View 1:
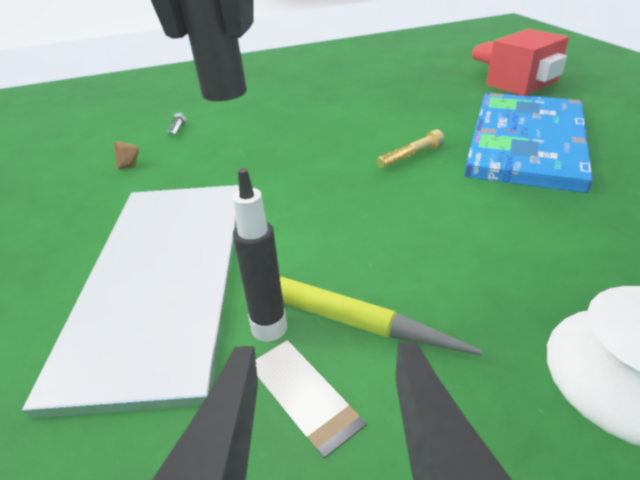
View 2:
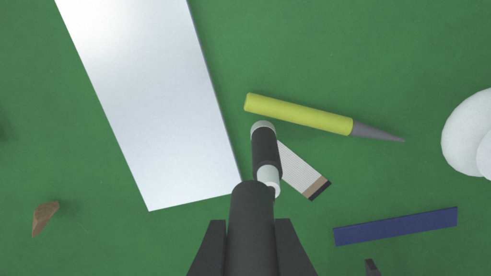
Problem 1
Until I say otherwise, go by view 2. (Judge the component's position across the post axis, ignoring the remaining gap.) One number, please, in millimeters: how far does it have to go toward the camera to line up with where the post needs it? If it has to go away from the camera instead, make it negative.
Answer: -17.7 mm

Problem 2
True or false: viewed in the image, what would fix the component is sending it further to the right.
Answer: True
